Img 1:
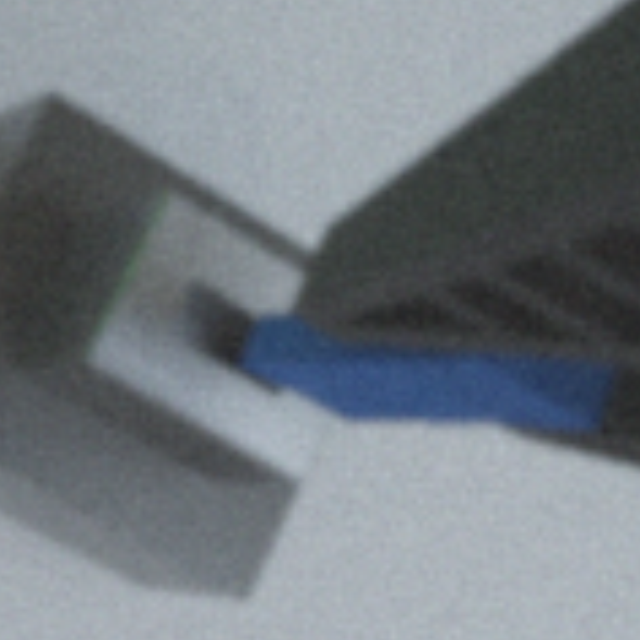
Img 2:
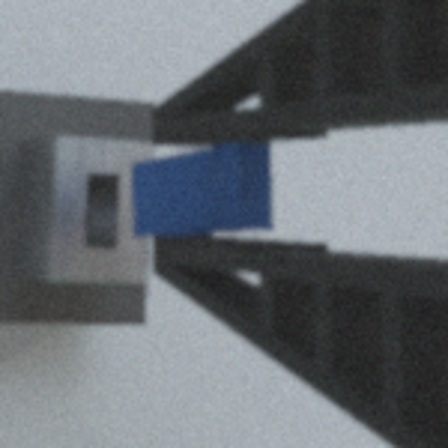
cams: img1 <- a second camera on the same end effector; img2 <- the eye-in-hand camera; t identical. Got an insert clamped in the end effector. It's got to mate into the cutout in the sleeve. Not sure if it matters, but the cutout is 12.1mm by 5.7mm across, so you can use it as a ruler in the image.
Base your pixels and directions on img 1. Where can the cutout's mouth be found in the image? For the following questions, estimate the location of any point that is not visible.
(236, 338)
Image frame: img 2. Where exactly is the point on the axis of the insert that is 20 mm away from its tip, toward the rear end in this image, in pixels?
(207, 192)
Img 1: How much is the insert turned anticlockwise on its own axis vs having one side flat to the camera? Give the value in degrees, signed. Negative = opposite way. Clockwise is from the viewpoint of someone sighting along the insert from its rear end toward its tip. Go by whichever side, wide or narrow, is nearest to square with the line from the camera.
-26
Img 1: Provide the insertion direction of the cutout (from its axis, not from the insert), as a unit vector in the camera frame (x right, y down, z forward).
[-0.42, 0.05, 0.91]
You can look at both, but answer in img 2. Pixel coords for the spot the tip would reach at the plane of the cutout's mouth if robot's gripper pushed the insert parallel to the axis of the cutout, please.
(116, 199)
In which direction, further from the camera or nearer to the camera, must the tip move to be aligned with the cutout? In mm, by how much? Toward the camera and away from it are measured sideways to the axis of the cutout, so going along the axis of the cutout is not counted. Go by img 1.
0.3 mm nearer
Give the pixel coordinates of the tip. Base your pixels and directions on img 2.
(146, 199)
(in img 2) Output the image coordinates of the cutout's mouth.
(102, 210)
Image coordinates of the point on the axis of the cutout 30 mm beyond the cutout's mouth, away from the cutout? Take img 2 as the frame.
(184, 213)
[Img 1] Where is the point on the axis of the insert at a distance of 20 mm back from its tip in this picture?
(439, 365)
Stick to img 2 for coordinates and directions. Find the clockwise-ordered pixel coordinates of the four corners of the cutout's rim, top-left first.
(87, 172), (120, 174), (117, 249), (84, 248)
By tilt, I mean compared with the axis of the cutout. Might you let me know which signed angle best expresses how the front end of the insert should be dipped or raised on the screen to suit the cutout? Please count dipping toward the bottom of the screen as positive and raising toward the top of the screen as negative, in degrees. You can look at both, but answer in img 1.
+2°
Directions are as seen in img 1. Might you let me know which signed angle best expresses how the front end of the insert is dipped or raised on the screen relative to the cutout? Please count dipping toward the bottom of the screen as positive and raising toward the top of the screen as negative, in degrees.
-2°
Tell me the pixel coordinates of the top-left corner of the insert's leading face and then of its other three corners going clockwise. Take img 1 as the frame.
(261, 312), (367, 371), (346, 422), (239, 364)
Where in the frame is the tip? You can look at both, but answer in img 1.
(304, 368)
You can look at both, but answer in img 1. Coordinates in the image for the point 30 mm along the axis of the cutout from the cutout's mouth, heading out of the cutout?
(409, 317)
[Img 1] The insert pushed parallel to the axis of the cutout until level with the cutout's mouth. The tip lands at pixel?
(243, 373)
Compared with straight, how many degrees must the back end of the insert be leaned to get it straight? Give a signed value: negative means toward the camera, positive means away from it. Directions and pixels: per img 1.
-3°
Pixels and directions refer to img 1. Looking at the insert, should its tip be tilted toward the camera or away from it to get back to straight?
away
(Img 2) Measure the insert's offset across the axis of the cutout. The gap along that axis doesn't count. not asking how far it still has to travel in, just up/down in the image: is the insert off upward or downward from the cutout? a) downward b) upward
b
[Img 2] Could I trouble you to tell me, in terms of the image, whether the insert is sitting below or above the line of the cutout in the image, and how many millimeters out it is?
Above, 1.9 mm
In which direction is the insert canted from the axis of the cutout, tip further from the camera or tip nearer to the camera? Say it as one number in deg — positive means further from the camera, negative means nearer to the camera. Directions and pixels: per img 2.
0
